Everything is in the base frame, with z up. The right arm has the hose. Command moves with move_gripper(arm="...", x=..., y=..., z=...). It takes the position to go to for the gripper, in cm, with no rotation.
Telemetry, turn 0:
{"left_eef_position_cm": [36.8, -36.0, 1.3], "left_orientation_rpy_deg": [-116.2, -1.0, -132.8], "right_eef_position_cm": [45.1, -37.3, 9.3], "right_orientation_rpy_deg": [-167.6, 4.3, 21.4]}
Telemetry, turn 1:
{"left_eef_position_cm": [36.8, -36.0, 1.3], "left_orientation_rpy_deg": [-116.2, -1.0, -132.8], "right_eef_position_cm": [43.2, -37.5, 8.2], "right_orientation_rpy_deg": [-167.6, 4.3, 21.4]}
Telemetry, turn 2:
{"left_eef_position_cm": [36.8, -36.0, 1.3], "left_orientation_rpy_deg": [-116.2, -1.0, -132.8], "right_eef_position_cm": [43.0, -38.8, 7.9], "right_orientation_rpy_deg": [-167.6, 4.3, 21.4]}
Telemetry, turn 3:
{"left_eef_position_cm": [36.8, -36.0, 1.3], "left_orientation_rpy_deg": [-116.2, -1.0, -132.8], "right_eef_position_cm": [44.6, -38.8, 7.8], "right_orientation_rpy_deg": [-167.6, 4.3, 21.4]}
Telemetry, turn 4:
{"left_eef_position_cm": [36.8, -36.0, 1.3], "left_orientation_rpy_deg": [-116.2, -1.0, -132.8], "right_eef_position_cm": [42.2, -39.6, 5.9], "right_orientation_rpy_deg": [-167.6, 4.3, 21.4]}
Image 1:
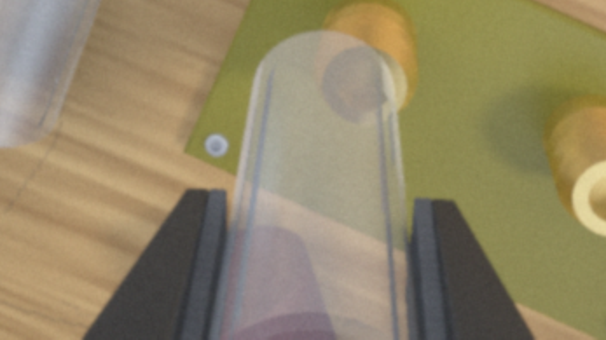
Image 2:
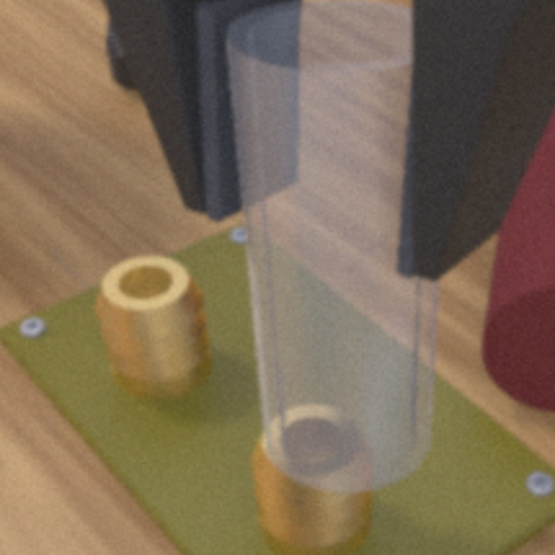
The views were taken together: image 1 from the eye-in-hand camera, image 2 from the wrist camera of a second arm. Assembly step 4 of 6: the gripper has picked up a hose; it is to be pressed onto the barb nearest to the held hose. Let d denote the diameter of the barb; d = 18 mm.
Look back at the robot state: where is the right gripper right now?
[42.2, -39.6, 5.9]

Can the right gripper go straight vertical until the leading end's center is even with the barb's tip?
move_gripper(arm="right", x=42.2, y=-39.6, z=5.5)
